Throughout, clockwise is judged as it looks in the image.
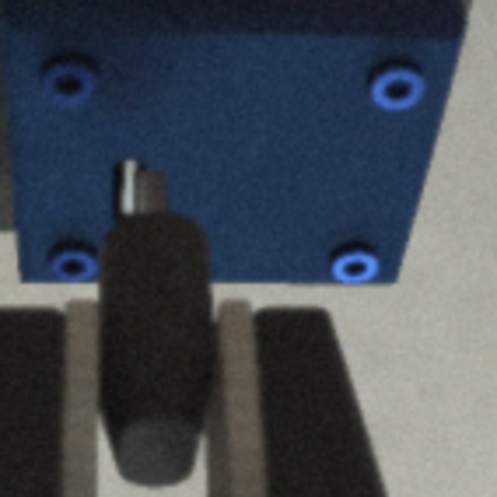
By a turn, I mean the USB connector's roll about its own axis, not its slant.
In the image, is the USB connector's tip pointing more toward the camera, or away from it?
away
